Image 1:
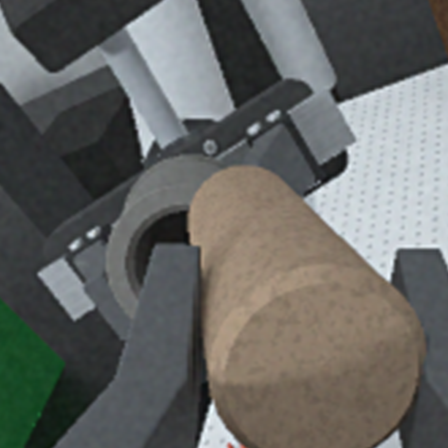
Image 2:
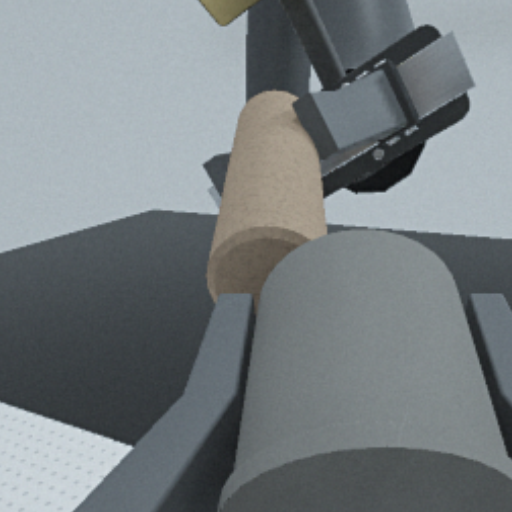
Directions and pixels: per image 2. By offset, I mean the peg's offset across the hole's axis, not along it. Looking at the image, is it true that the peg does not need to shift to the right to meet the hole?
No

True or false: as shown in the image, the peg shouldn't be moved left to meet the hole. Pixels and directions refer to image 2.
True

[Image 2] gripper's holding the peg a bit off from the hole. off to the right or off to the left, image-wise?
to the left

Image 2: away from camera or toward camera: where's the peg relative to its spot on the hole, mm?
toward camera, 3.0 mm

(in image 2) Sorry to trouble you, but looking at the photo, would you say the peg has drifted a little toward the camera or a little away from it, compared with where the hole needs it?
toward

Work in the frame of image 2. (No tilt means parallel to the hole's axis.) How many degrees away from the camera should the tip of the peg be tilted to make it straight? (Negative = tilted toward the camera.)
2°

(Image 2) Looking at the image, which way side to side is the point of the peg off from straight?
Right
